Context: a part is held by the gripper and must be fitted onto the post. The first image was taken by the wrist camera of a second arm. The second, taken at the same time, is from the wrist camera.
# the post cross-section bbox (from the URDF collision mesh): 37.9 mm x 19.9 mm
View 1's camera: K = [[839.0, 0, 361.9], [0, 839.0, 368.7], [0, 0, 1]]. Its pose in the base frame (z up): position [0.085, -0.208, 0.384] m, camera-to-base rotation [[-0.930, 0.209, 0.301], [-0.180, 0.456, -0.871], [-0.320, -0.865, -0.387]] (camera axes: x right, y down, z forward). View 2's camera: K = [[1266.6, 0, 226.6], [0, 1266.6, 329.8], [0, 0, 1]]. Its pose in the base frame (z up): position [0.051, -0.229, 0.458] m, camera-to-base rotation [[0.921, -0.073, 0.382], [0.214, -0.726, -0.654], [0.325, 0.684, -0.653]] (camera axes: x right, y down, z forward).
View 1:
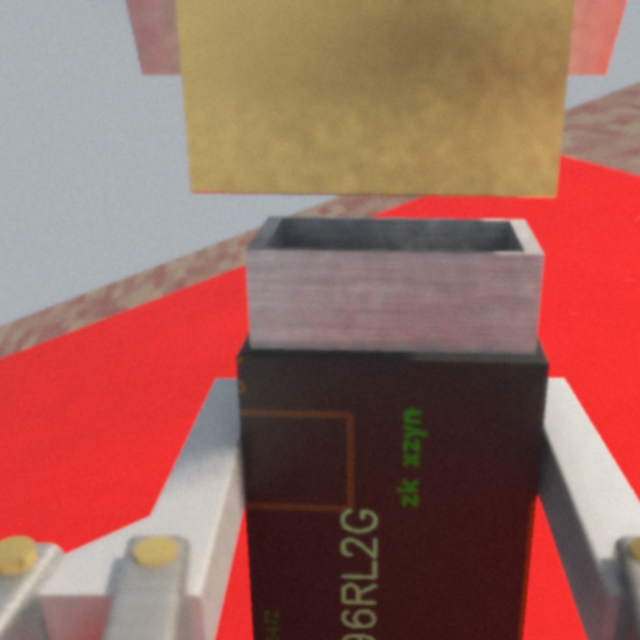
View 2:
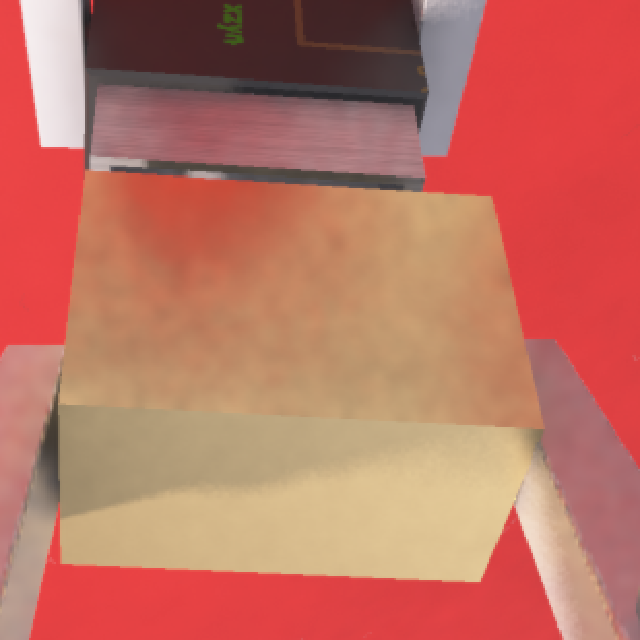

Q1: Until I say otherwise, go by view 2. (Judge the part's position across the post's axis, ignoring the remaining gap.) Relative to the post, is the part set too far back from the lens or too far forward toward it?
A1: Too far forward toward the lens, 2 mm.
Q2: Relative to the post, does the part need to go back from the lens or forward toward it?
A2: Back from the lens, 2 mm.
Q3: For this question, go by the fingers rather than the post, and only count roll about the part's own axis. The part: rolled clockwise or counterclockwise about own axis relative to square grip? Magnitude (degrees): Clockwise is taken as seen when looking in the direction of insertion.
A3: clockwise, 5.8 degrees
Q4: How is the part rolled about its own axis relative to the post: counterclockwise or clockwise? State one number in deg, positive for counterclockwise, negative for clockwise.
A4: 0.0
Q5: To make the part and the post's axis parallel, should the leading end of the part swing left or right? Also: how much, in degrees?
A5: 0.0 degrees
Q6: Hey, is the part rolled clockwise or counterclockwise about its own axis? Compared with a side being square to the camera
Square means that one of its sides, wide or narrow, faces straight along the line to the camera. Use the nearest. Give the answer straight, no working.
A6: clockwise
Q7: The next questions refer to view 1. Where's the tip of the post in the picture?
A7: (394, 233)
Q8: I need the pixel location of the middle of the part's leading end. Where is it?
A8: (375, 176)
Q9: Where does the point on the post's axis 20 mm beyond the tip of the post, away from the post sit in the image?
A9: (397, 79)
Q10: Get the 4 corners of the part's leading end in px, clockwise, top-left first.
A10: (190, 193), (231, 159), (528, 162), (556, 198)
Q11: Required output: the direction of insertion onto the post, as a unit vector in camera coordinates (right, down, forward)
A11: [0.00, 0.92, 0.39]
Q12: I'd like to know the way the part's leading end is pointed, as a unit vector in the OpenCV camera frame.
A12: [0.00, 0.92, 0.40]
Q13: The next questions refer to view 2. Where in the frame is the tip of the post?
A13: (250, 232)
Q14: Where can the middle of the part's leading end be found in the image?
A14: (277, 267)
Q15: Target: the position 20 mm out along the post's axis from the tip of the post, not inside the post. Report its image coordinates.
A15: (253, 359)
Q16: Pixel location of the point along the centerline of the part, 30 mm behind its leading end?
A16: (286, 483)
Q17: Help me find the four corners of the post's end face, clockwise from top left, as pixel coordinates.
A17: (89, 155), (426, 177), (394, 300), (88, 282)
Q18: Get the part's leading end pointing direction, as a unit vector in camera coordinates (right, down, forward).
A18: [0.00, -0.72, 0.69]
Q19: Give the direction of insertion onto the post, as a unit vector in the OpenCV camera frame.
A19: [0.00, -0.73, 0.68]
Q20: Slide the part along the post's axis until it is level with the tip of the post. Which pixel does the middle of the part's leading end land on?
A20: (274, 219)
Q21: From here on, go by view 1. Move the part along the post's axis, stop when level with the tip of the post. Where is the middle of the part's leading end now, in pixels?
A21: (375, 237)
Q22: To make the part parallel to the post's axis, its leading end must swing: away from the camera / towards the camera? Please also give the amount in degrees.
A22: towards, 0.4 degrees
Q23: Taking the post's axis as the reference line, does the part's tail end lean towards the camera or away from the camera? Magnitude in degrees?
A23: towards, 0.4 degrees
